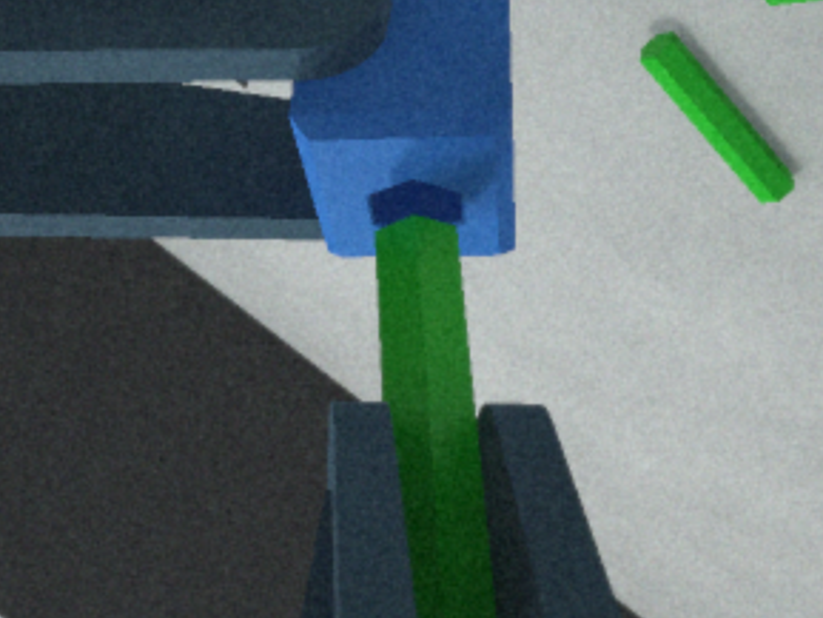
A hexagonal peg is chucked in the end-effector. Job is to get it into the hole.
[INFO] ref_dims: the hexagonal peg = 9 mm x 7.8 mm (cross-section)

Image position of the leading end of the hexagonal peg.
[416, 238]

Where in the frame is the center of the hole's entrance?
[416, 209]

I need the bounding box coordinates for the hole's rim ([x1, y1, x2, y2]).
[370, 183, 463, 234]

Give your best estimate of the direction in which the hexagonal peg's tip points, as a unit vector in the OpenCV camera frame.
[0.01, -0.79, 0.61]

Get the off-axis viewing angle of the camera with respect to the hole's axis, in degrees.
58 deg

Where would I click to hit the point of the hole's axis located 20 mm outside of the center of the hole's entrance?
[411, 403]

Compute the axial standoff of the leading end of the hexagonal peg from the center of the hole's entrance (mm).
3.2 mm

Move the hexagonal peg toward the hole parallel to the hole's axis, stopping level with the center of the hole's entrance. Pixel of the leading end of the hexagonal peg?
[416, 209]

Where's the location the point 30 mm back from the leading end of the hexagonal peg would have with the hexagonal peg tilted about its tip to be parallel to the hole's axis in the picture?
[407, 555]

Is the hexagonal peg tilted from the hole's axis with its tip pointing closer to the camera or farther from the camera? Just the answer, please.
farther

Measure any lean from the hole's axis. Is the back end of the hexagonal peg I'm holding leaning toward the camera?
Yes.

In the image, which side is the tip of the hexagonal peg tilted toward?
Left

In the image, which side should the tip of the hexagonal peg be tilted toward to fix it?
Right

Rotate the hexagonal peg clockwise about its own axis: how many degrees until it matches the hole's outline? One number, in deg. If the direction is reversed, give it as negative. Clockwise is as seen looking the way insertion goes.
-3

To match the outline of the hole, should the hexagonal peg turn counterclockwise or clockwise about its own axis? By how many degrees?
counterclockwise, 3 deg

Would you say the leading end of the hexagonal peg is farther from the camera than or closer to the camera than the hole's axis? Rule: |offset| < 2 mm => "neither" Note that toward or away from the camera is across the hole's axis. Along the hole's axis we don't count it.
neither
